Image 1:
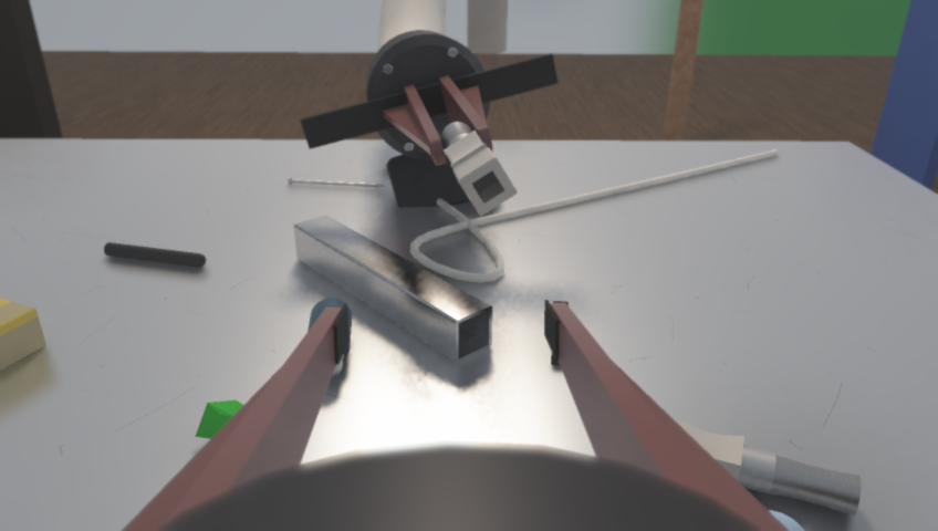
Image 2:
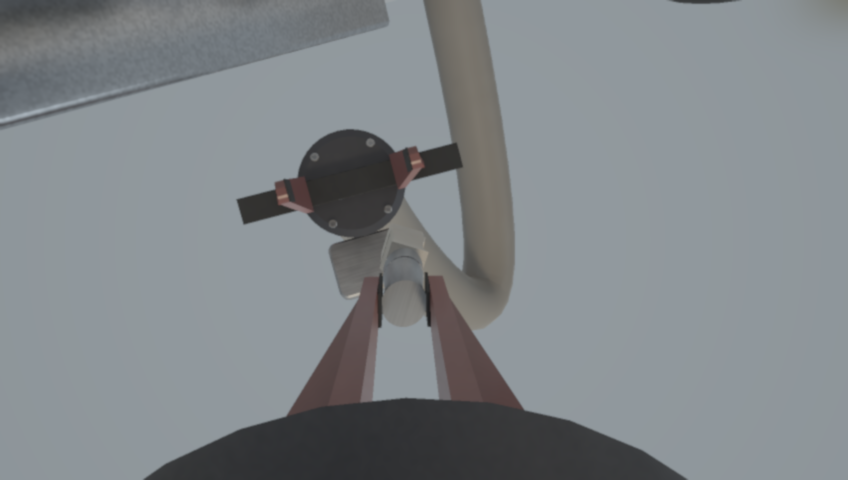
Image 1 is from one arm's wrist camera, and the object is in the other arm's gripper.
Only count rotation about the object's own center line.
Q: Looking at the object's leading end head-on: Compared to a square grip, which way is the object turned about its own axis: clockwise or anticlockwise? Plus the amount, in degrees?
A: Anticlockwise, 18°
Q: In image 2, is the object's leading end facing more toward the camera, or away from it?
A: Away
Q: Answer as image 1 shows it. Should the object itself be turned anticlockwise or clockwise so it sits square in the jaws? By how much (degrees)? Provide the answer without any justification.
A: Clockwise, 18°
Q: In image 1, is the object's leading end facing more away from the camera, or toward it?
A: Toward
